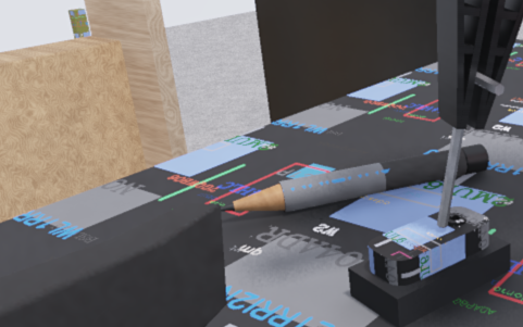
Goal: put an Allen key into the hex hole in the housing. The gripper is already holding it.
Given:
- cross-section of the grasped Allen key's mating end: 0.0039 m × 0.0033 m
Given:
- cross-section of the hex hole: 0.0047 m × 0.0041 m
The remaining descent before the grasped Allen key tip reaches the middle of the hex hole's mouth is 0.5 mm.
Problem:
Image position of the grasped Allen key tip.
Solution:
[442, 226]
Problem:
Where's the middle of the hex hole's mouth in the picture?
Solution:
[455, 217]
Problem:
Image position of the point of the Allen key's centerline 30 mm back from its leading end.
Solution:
[455, 147]
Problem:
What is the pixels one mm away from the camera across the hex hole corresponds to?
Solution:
1.2
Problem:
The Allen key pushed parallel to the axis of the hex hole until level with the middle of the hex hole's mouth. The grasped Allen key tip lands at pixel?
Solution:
[442, 227]
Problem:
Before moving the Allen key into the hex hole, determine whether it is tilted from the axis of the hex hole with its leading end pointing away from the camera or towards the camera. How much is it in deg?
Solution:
Towards, 2°
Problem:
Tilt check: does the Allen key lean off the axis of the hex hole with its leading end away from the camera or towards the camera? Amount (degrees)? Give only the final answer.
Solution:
Towards, 2°
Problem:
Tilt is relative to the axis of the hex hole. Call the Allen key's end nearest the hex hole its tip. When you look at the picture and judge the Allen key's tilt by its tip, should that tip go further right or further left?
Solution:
The tip should go further right.
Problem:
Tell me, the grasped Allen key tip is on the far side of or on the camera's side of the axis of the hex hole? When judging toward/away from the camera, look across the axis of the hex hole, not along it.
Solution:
Camera's side
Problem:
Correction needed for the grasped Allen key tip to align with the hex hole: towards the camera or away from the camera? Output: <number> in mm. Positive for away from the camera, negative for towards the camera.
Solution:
+7
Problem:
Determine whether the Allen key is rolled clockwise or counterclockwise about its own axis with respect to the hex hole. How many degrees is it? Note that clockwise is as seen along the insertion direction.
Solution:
Can't tell exactly from this view: somewhere between 24° clockwise and 23° counterclockwise. I'd look again from closer, or from another side.
